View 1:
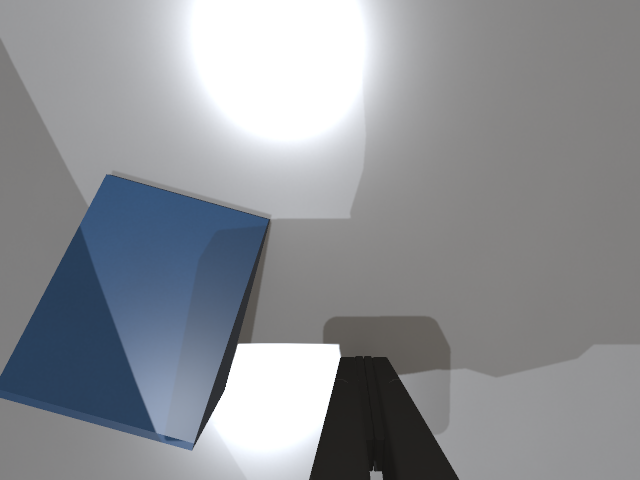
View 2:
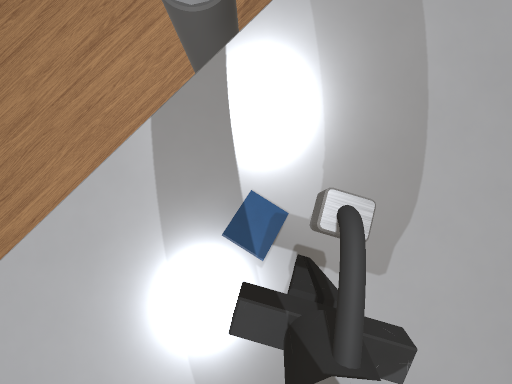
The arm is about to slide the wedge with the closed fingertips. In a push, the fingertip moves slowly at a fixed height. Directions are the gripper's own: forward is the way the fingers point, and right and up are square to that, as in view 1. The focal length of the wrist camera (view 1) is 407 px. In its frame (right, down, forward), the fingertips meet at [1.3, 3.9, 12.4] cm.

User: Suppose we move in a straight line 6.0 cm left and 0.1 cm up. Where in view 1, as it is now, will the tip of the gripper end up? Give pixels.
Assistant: [168, 365]

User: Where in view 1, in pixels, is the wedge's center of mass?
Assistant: [148, 319]

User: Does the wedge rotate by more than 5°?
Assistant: Yes.

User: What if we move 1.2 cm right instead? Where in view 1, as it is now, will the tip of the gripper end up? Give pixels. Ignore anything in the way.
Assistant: [402, 369]

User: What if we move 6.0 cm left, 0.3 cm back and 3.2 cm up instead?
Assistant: [149, 277]
